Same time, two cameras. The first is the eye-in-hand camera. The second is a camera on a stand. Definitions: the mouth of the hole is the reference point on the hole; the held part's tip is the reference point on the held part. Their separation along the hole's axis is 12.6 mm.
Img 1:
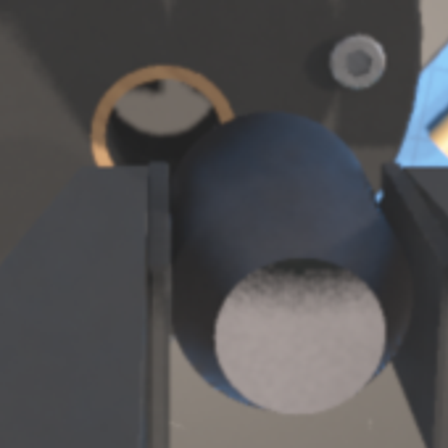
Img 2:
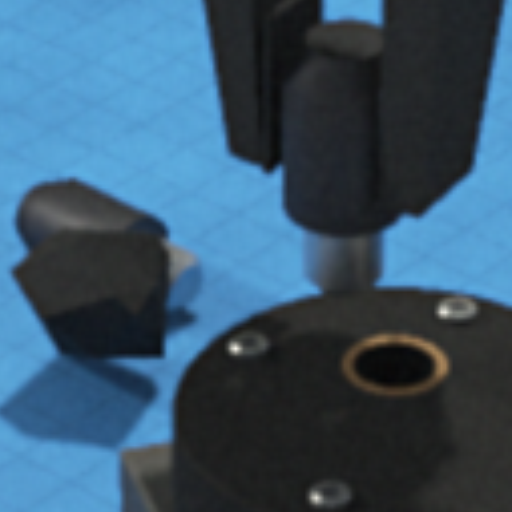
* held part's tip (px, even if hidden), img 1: (257, 166)
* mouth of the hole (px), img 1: (163, 136)
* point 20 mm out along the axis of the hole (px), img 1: (164, 189)
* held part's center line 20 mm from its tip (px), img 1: (273, 231)
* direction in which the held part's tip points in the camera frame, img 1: [0.00, -0.25, 0.97]
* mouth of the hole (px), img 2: (394, 365)
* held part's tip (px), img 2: (343, 281)
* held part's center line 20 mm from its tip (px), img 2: (345, 171)
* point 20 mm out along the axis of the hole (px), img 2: (398, 258)
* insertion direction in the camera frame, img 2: [0.01, 0.75, 0.66]
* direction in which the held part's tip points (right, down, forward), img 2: [0.01, 0.75, 0.66]
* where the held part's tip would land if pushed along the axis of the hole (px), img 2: (341, 347)
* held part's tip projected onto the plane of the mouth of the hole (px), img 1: (249, 135)
